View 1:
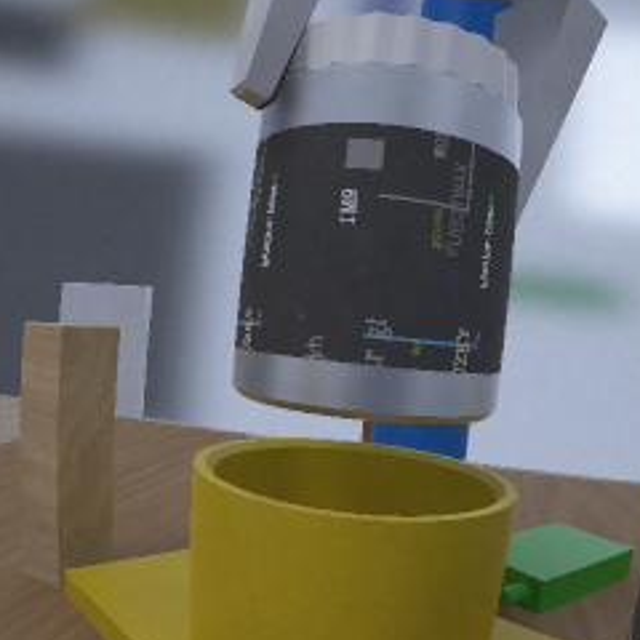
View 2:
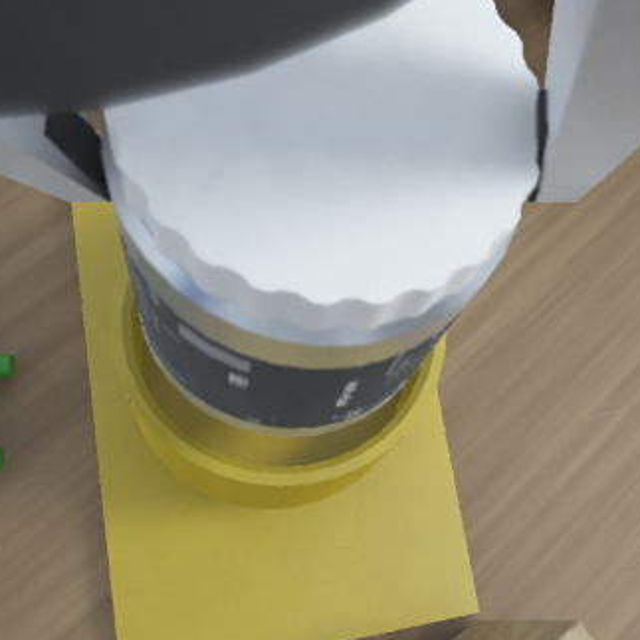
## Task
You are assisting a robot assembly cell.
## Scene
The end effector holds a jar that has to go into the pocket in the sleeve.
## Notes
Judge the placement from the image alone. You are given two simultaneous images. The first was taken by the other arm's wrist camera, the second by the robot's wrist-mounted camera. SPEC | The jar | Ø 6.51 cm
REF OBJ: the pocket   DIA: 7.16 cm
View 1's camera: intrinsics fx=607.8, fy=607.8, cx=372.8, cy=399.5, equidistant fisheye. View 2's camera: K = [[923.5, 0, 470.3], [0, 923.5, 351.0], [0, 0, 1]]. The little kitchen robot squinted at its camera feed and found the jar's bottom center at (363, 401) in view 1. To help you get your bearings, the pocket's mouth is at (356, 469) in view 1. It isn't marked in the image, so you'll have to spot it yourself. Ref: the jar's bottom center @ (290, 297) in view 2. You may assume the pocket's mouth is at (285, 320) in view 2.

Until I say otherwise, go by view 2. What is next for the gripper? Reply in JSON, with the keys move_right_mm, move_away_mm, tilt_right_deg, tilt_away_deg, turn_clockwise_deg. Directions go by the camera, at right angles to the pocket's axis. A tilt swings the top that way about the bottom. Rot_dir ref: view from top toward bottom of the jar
{"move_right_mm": 0.0, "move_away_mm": 0.1, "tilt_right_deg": -1, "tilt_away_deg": 0, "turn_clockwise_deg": 0}
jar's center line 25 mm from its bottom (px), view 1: (373, 300)
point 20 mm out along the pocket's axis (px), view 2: (290, 293)
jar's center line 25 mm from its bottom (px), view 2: (299, 256)
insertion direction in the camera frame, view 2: [-0.25, 0.27, 0.93]
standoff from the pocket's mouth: 17.4 mm
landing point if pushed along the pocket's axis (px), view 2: (285, 320)
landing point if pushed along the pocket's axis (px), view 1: (356, 469)

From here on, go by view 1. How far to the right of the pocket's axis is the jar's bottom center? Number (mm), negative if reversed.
-0.1
